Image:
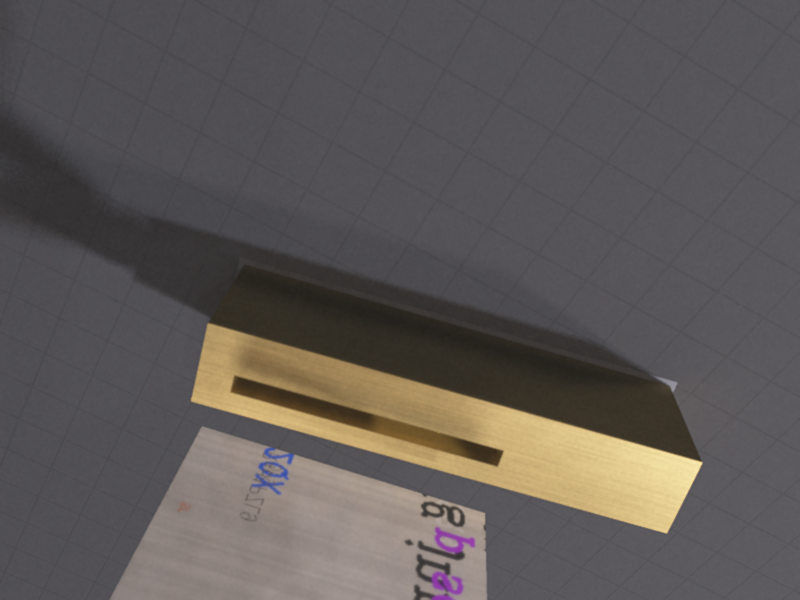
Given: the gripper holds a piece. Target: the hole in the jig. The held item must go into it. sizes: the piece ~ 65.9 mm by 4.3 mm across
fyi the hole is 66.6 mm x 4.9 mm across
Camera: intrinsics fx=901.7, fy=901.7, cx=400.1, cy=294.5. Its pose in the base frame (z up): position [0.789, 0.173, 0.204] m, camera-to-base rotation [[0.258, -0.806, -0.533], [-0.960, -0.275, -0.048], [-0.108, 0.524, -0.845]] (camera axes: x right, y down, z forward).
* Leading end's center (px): (342, 477)
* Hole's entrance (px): (367, 421)
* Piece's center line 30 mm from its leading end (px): (321, 565)
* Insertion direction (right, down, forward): [0.07, -0.39, 0.92]
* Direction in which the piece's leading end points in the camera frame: [0.07, -0.38, 0.92]
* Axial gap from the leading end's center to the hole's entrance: 16.5 mm
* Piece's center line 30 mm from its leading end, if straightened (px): (322, 567)
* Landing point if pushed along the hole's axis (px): (350, 437)
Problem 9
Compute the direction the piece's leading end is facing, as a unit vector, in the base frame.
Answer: [-0.16, -0.01, -0.99]
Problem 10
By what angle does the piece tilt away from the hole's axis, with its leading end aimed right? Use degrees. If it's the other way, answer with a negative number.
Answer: 0.4
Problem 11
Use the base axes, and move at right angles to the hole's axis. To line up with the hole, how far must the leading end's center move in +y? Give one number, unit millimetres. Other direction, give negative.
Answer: -2.7
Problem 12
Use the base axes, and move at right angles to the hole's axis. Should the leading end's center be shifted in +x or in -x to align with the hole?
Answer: +x
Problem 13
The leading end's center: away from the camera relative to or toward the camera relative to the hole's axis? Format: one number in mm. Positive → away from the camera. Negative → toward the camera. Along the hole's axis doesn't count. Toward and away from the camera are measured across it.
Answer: 5.3
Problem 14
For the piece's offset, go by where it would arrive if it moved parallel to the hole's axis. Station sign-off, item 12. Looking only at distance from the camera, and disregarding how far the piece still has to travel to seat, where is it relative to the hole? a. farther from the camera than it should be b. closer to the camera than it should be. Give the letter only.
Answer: a
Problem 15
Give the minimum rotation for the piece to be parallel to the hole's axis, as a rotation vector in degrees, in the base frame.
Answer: [0, -1, 0]
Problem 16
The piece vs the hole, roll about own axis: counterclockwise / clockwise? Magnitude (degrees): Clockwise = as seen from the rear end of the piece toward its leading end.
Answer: Clockwise, 1.6 degrees
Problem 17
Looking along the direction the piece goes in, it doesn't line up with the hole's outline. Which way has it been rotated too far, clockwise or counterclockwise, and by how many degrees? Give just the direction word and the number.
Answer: clockwise 1.6
